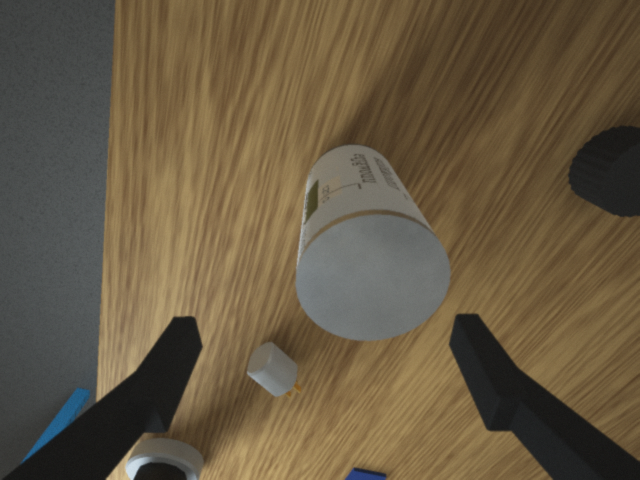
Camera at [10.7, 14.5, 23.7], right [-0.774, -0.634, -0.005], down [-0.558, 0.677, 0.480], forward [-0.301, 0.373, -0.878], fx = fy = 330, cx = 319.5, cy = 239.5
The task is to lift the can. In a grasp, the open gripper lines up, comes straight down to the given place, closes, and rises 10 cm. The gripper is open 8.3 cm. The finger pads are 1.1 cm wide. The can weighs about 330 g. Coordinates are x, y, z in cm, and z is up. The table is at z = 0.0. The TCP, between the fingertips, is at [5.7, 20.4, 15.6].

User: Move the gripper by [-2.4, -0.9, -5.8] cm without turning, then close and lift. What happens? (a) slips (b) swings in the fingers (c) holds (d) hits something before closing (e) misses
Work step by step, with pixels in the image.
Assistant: Open fingertips: [289, 259] and [456, 257]
Their height above the table: 9.8 cm
Way in: clear.
The fingers overlap it by 2.4 cm from their tips.
Width at the pads: 6.6 cm
Once gripped, the pads press on it head-on.
Weight: about 330 g
Center of mass: [358, 223], 0.2 cm horizontally from the middle of where it's gripped
The pads can hold that.
Answer: c
